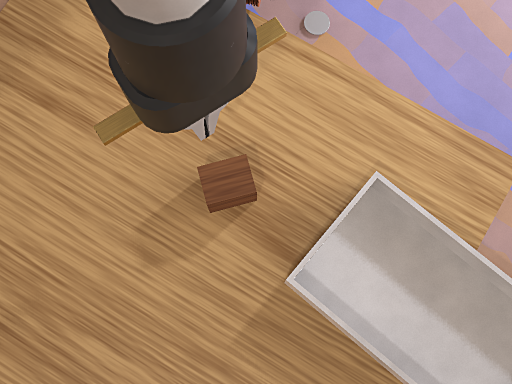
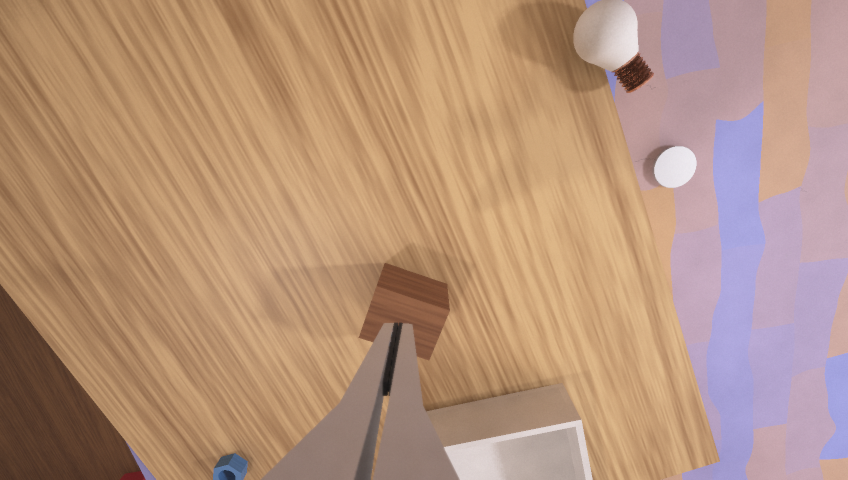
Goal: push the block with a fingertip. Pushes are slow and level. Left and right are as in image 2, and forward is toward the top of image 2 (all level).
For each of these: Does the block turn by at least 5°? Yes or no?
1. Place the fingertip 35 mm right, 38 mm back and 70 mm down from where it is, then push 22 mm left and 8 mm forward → No
